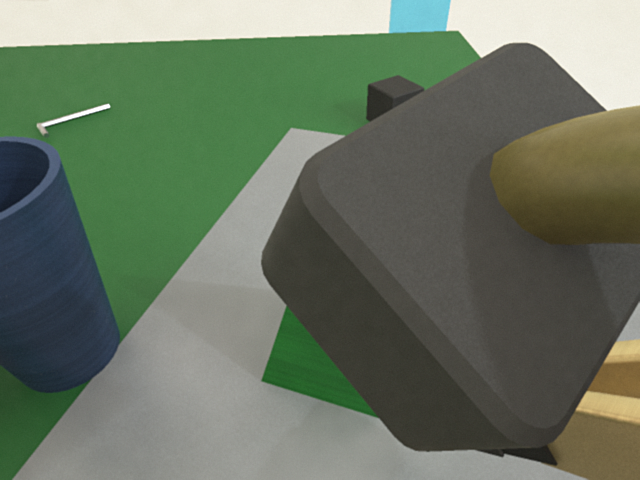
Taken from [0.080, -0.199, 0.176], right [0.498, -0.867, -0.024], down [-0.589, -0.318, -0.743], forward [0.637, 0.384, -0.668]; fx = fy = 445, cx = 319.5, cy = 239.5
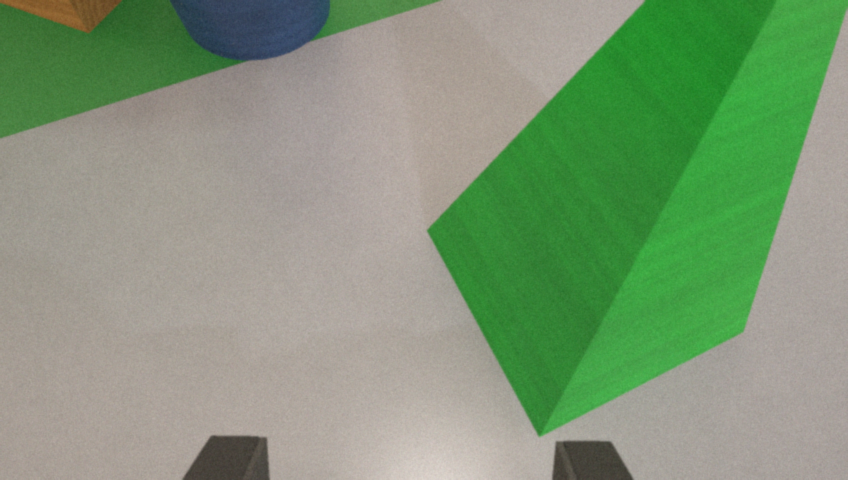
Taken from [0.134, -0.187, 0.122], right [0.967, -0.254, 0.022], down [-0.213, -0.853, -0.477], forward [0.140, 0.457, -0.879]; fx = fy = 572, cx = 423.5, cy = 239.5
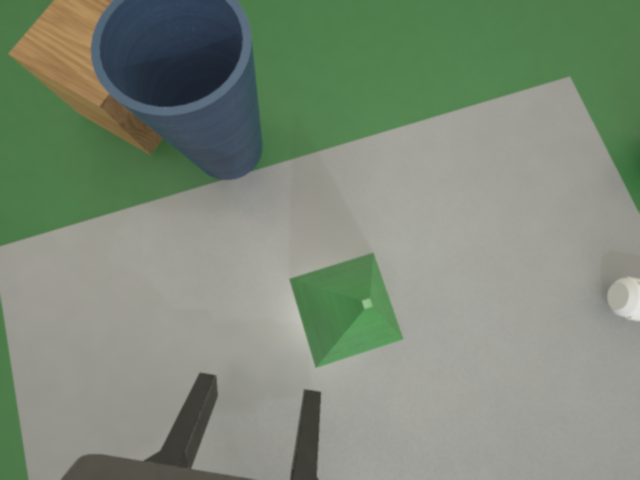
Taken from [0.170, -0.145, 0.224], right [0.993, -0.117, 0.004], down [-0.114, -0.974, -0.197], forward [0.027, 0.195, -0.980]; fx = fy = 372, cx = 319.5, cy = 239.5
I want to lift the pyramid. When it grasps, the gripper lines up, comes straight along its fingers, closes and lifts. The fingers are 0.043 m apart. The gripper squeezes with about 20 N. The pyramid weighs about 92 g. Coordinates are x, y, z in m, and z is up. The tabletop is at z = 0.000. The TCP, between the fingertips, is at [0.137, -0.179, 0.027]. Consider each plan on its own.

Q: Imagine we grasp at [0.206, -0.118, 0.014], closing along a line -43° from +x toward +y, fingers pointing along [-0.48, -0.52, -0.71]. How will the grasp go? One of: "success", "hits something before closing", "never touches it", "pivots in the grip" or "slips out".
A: slips out

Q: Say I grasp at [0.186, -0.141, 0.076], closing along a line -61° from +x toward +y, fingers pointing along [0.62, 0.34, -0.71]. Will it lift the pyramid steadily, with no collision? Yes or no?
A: Yes

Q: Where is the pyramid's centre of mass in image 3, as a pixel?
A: [349, 307]

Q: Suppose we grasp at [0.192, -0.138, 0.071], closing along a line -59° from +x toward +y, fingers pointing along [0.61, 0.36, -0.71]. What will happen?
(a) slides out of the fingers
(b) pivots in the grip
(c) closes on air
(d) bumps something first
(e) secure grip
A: e

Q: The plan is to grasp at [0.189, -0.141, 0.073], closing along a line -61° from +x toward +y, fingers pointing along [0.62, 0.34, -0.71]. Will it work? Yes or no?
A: Yes

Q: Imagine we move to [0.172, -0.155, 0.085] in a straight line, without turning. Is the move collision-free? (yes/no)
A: yes

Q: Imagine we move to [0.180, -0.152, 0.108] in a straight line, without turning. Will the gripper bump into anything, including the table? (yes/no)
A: no
